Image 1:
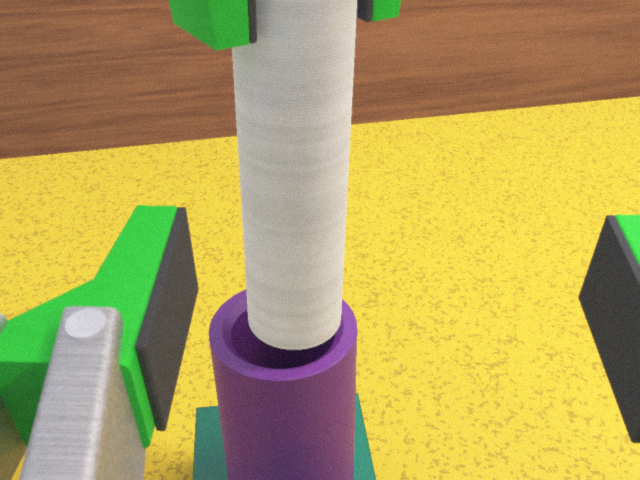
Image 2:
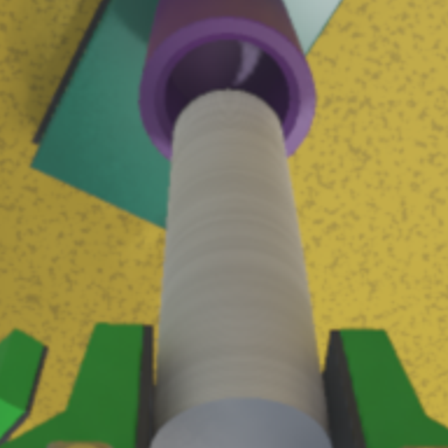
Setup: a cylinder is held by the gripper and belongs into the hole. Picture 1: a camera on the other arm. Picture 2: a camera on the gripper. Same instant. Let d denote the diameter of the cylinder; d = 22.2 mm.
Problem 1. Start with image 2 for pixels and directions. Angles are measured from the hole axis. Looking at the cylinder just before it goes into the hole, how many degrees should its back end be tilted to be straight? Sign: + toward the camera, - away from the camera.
+3°

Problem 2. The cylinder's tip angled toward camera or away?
toward

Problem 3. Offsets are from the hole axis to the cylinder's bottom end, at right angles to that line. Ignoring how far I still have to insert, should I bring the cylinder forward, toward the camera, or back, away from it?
I should bring it forward.

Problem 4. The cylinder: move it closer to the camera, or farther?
Closer
